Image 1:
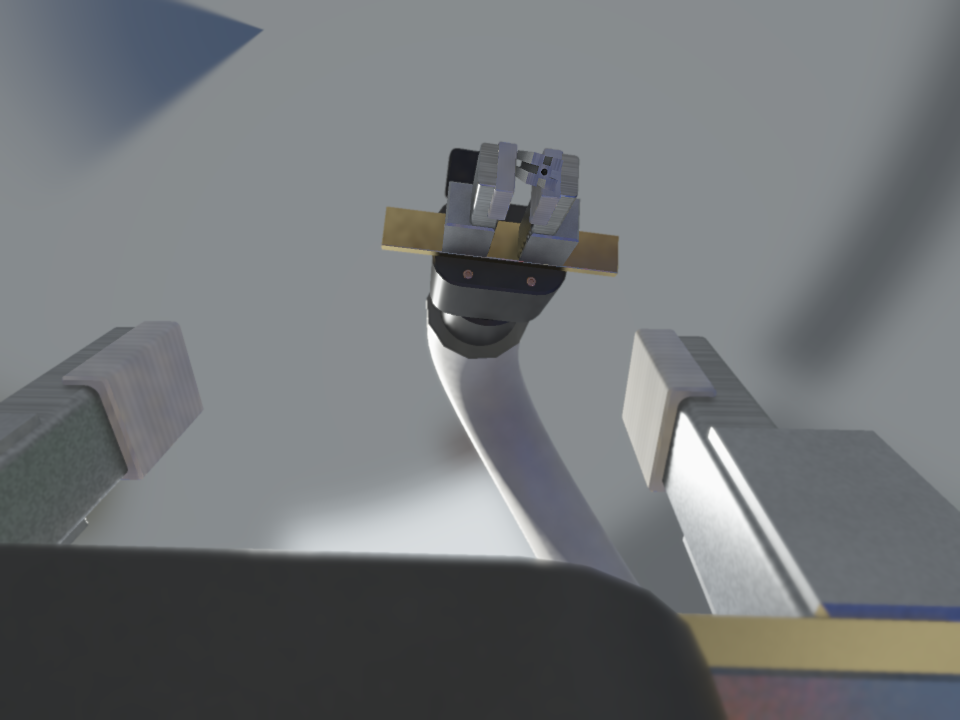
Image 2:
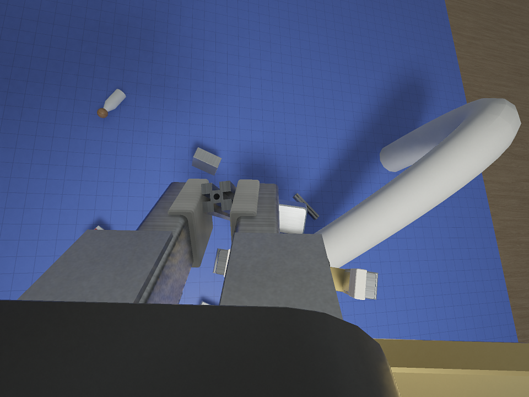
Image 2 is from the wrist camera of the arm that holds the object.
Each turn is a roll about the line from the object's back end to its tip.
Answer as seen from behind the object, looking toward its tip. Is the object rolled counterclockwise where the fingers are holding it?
yes
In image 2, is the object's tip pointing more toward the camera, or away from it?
away
